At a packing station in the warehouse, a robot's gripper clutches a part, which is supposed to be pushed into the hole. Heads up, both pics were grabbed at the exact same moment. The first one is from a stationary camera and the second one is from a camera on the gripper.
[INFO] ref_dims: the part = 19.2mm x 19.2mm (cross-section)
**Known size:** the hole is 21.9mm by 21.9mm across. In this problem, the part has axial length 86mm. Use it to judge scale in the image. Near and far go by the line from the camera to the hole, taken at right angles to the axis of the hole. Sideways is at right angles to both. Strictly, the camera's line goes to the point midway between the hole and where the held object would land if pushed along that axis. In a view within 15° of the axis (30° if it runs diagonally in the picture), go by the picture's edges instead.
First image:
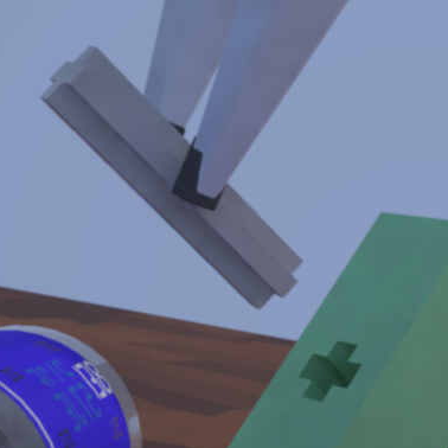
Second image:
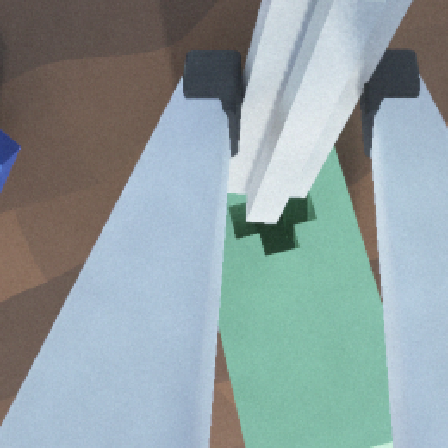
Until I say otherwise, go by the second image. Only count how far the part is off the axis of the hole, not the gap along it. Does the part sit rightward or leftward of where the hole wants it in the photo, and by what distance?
Leftward, 2 mm

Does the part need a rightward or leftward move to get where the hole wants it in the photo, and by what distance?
Rightward, 2 mm

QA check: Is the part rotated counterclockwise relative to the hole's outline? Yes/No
No

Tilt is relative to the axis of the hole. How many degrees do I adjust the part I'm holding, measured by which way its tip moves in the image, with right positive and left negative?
11°

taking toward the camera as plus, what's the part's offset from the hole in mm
+5 mm

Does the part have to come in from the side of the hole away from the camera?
No

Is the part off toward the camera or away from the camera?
toward the camera
